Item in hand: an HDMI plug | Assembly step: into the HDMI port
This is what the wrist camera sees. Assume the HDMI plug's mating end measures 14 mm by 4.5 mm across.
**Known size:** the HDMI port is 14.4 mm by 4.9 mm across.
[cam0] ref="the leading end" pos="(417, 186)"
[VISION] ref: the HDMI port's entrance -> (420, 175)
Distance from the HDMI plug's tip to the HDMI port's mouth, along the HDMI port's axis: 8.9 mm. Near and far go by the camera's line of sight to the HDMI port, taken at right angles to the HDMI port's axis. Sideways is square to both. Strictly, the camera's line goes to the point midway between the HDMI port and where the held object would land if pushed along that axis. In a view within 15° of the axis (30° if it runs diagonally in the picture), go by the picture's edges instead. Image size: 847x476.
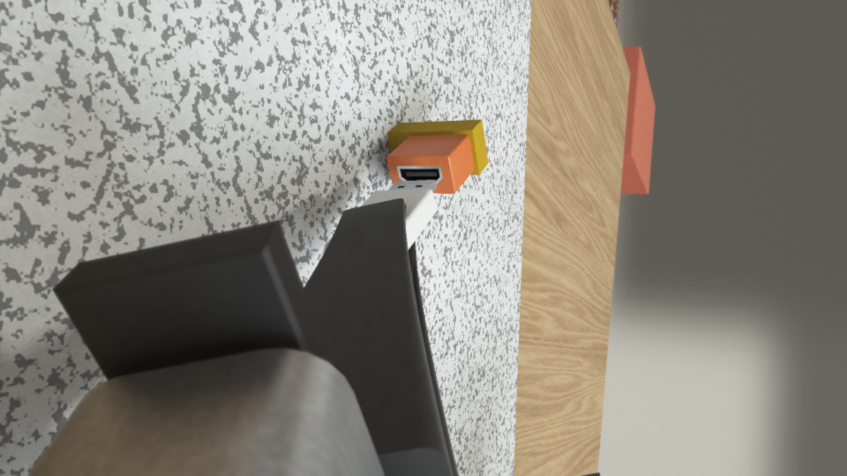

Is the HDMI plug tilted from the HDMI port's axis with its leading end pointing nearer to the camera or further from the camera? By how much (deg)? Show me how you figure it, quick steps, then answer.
If it were straight, the HDMI plug would be seen about 37° from end-on
It's seen about 38° from end-on
Its back end leans 38 - 37 = 1° further from the camera, so its leading end points nearer to the camera
Final answer: 1° nearer
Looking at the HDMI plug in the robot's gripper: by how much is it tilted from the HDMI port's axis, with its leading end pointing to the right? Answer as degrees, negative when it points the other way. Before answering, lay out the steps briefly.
Leading end at (417, 186)
10 mm back along its center line: (404, 201)
If it were straight, that would be at (403, 200)
The difference has a component of 1.3 px to the right
At about 3.29 px/mm, that's 1.3 / 3.29 = 0.4 mm
Its back end leans asin(0.4 / 10) = 2° that way, so its leading end points to the left
Final answer: -2
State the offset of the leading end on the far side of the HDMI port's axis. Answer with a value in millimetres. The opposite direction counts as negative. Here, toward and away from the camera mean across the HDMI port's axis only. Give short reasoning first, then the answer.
Leading end at (417, 186), HDMI port at (420, 175)
Gap along the axis ≈ 8.9 mm
Pushed straight in, it lands at (428, 174)
Its miss has a component of 6.2 px nearer to the camera
Scale that way ≈ 2.47 px/mm
Offset = 6.2 / 2.47 = 2.5 mm
Final answer: -2.5
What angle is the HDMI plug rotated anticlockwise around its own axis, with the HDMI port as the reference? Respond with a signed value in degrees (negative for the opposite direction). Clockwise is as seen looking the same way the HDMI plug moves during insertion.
2
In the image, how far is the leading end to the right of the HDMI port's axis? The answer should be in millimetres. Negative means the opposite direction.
1.8
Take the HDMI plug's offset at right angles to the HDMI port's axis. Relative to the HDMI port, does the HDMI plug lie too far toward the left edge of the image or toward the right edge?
It lies too far toward the right edge.
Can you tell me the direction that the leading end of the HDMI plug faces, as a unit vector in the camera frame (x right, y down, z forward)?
[0.38, -0.54, 0.75]
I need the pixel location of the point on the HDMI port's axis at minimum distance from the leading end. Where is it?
(408, 187)
